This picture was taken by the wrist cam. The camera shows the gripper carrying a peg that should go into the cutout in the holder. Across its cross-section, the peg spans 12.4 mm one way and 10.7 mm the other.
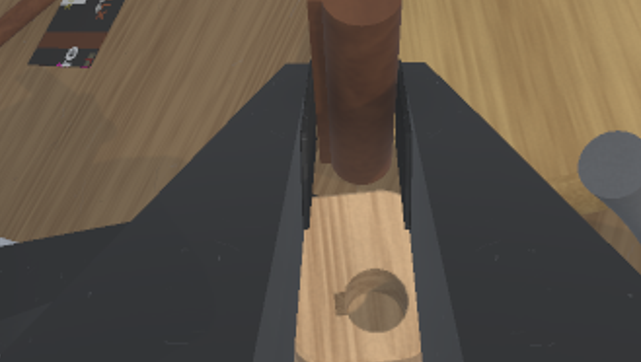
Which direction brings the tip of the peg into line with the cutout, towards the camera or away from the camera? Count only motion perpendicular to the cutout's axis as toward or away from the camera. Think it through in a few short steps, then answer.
Tip at (361, 156), cutout at (375, 299)
Gap along the axis ≈ 29.6 mm
Pushed straight in, it lands at (360, 227)
Its miss has a component of 71.2 px away from the camera
Scale that way ≈ 4.95 px/mm
Offset = 71.2 / 4.95 = 14.4 mm
=> Towards
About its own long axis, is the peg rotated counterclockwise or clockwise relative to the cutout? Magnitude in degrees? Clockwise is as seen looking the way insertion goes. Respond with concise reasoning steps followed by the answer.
Across its tip, its midline runs from (325, 156) to (397, 156)
Matched to the cutout, that would run from (325, 160) to (396, 152)
So it's rolled about 6° clockwise
=> 6° clockwise
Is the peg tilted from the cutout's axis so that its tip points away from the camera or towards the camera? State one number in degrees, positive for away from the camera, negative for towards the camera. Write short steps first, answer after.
If it were straight, the peg would be seen about 28° from end-on
It's seen about 27° from end-on
Its tail end leans 28 - 27 = 1° towards the camera, so its tip points away from the camera
=> 1
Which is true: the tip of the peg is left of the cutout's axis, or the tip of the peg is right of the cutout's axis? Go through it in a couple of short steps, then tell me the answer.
Tip at (361, 156), cutout at (375, 299)
Gap along the axis ≈ 29.6 mm
Pushed straight in, it lands at (360, 227)
Its miss has a component of 17.5 px left
Scale that way ≈ 5.13 px/mm
Offset = 17.5 / 5.13 = 3.4 mm
=> Left
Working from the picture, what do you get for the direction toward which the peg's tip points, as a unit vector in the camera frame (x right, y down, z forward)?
[0.03, 0.59, 0.81]
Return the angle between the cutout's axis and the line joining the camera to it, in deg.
19
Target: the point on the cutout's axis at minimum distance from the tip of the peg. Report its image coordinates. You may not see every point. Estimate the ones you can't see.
(379, 236)
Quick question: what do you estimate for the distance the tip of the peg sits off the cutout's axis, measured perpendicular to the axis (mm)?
14.8
